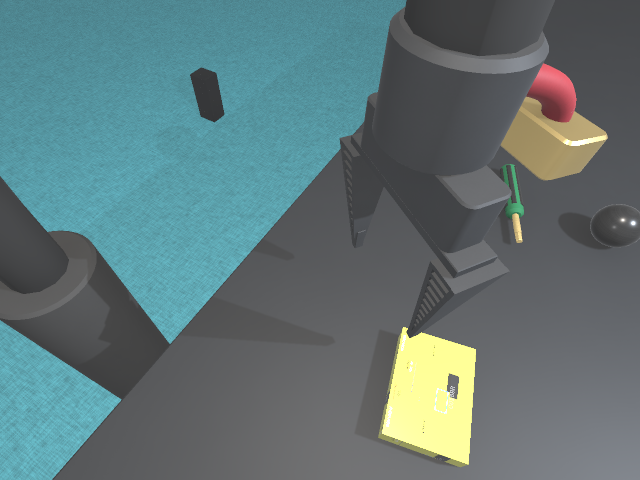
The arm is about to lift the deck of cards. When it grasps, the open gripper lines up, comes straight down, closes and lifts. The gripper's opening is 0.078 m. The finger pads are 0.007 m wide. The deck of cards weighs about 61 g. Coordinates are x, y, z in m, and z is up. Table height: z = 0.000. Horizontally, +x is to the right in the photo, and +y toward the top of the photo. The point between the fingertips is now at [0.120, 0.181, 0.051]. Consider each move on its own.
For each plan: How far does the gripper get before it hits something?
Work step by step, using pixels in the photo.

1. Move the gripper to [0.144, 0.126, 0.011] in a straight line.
Path of the gripper's tip: [382, 285] to [413, 375]
Height above the table: 0.051 m to 0.011 m
After 0.063 m, a finger hits the deck of cards at [435, 418].
Answer: About 0.063 m

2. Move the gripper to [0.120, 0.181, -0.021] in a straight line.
Path of the gripper's tip: [382, 285] to [369, 325]
Height above the table: 0.051 m to -0.021 m
After 0.036 m, a finger hits the deck of cards at [398, 351].
Answer: About 0.036 m
